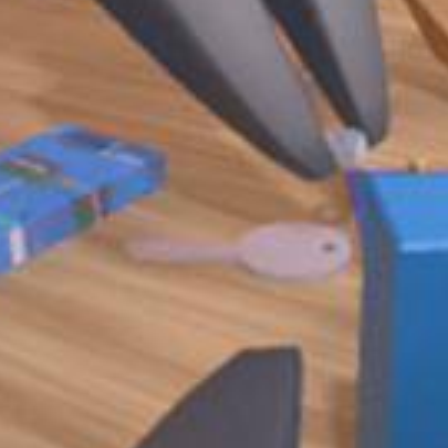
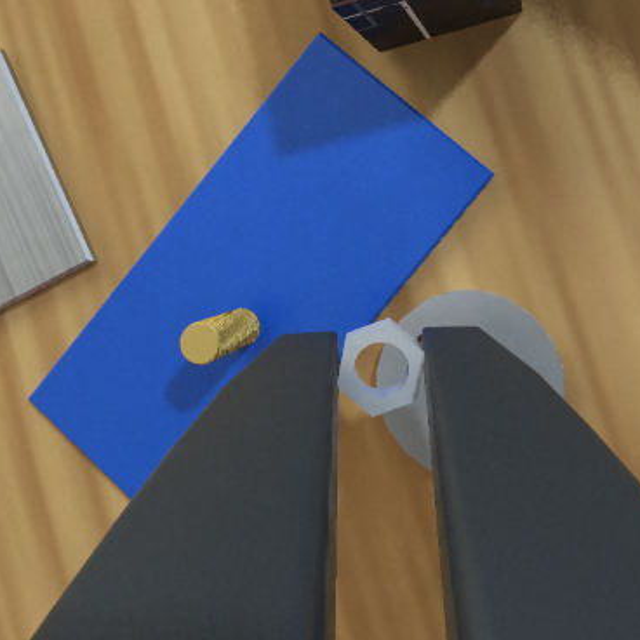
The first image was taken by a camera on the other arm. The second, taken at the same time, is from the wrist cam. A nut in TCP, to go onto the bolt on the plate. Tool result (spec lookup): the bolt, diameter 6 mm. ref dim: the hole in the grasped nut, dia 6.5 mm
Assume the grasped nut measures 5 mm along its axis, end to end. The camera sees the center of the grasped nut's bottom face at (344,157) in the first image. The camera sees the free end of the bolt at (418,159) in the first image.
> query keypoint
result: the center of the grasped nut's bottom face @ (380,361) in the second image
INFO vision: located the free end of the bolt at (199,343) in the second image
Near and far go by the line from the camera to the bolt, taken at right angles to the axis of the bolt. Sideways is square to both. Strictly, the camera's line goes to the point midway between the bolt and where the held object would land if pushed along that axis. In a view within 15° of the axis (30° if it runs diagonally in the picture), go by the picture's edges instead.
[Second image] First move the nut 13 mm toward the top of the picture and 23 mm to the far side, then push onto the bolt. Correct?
Not yet. Swing the nut's tail end 6° toward the top of the picture and 10° to the far side, pivoting on its leading end. Then make that move, and push it straight on.
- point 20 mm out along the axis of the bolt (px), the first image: (423,85)
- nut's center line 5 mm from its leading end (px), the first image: (341,139)
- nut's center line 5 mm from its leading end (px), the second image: (381,369)
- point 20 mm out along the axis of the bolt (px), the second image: (129,371)
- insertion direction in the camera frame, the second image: [0.16, 0.05, 0.99]
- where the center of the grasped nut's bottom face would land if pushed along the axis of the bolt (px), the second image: (391,351)
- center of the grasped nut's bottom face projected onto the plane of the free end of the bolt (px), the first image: (342,186)
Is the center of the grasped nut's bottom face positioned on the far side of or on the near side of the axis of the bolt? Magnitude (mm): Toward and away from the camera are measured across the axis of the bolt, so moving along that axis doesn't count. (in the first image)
near side, 20 mm
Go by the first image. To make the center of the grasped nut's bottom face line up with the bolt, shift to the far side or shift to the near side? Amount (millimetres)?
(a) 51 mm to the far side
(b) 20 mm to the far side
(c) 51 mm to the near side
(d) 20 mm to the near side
b
